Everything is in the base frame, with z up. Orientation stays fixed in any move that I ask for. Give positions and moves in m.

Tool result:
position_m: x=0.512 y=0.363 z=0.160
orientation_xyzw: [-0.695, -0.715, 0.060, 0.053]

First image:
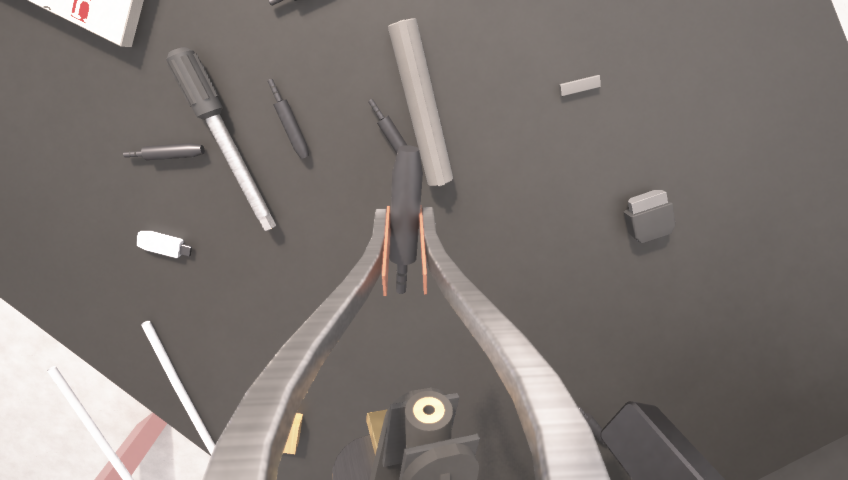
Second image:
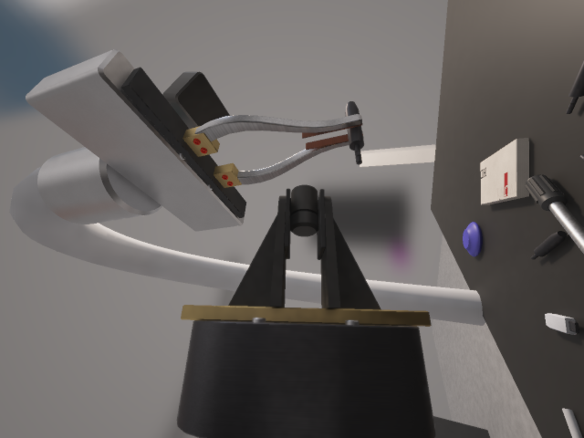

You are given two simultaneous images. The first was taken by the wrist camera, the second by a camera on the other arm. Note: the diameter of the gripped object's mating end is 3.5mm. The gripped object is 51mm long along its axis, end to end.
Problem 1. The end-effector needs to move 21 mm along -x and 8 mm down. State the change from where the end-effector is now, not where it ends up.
x=-0.021 y=0.000 z=-0.008

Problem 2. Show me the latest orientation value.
[-0.695, -0.715, 0.060, 0.053]
